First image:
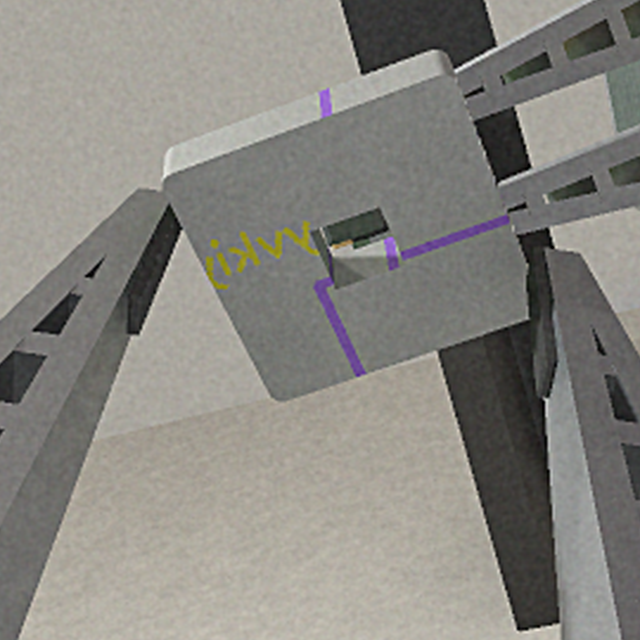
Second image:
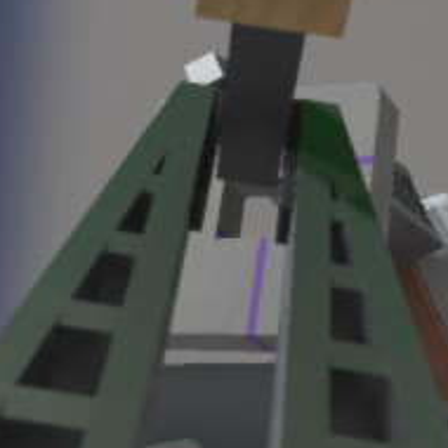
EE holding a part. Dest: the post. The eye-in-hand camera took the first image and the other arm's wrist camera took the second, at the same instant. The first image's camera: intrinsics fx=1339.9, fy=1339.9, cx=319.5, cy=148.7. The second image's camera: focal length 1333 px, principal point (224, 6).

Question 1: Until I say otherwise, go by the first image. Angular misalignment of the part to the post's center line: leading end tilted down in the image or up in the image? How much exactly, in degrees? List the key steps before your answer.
Leading end at (353, 217)
10 mm back along its center line: (359, 264)
If it were straight, that would be at (349, 223)
The difference has a component of 41.6 px down in the image
At about 8.92 px/mm, that's 41.6 / 8.92 = 4.7 mm
Its tail end leans asin(4.7 / 10) = 28° that way, so its leading end points up in the image
So: 28° up
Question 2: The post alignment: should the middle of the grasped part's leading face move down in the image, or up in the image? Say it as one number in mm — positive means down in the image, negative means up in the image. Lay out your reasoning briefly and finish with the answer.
Leading end at (353, 217), post at (345, 210)
Gap along the axis ≈ 11.8 mm
Pushed straight on, it lands at (357, 212)
Its miss has a component of 1.9 px down in the image
Scale that way ≈ 7.82 px/mm
Offset = 1.9 / 7.82 = 0.2 mm
So: -0.2
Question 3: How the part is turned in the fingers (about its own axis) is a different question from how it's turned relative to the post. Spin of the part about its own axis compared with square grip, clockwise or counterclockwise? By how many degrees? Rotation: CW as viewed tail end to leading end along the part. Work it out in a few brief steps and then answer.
Across its leading end, its midline runs from (220, 265) to (491, 168)
Square in the fingers, that would run from (208, 207) to (495, 228)
So it's rolled about 28° counterclockwise
So: 28° counterclockwise
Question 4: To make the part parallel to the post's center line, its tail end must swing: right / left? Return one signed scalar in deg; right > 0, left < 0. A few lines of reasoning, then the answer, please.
Leading end at (353, 217)
10 mm back along its center line: (359, 264)
If it were straight, that would be at (349, 223)
The difference has a component of 9.8 px right
At about 8.92 px/mm, that's 9.8 / 8.92 = 1.1 mm
Its tail end leans asin(1.1 / 10) = 6° that way, so its leading end points left
So: -6
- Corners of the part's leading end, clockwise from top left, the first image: (160, 149), (444, 44), (533, 281), (274, 370)
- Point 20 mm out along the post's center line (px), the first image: (336, 220)
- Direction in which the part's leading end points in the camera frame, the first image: [-0.05, -0.48, 0.88]
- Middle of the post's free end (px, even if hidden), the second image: (249, 159)
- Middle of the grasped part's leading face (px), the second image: (248, 207)
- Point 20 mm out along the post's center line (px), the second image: (240, 221)
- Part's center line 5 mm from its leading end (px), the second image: (263, 221)
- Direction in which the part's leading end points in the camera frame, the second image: [-0.44, -0.48, -0.76]
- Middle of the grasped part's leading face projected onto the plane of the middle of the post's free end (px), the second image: (254, 169)
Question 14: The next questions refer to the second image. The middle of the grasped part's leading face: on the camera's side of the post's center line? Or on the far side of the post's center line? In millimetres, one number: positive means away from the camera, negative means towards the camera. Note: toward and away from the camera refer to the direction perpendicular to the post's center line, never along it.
-1.4
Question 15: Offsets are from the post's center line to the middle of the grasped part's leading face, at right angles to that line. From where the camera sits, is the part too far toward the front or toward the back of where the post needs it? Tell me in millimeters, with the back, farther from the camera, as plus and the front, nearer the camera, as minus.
-1.4 mm
